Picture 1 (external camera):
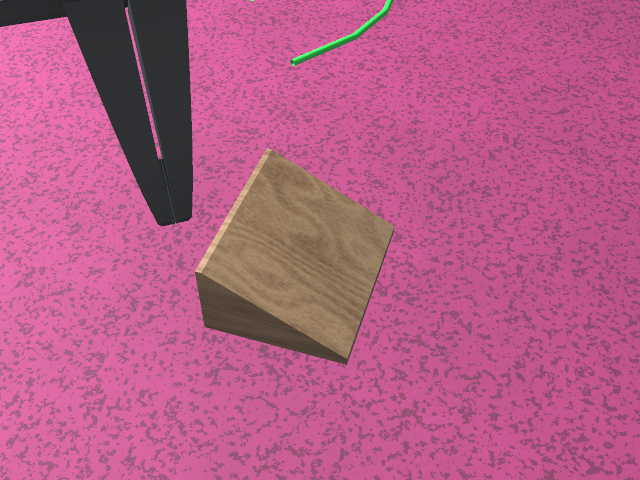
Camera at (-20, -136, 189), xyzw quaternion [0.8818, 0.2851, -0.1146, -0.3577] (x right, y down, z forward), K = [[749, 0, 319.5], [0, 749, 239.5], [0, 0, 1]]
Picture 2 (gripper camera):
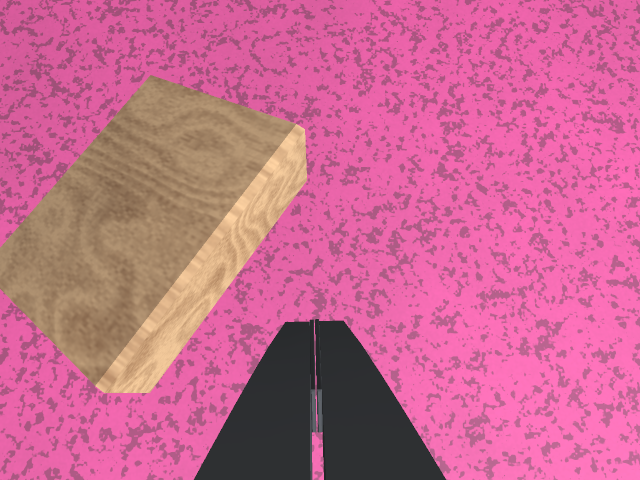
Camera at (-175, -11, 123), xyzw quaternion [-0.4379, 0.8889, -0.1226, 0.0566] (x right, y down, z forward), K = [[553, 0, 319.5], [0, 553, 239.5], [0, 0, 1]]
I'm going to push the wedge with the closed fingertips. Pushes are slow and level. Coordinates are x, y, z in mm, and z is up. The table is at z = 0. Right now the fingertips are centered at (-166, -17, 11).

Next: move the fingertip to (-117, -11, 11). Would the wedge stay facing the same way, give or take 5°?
No.
